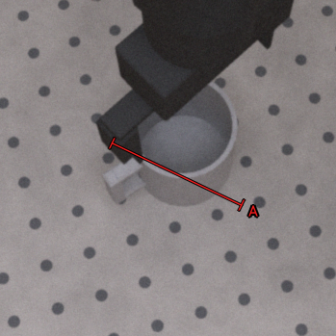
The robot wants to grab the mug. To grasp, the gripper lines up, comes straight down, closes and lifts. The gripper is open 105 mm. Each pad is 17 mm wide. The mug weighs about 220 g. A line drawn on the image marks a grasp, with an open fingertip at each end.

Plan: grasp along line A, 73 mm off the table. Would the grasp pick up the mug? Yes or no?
Yes
